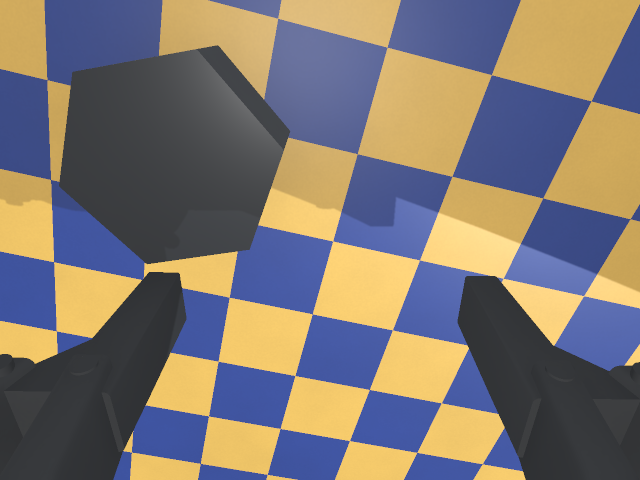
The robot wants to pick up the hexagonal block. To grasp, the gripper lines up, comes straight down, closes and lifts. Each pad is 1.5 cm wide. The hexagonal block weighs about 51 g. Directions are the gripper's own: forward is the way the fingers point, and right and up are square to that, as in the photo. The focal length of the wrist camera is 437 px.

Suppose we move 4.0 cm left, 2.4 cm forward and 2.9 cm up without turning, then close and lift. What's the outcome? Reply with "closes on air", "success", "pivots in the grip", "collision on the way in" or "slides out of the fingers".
success

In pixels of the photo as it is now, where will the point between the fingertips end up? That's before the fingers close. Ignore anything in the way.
(178, 162)
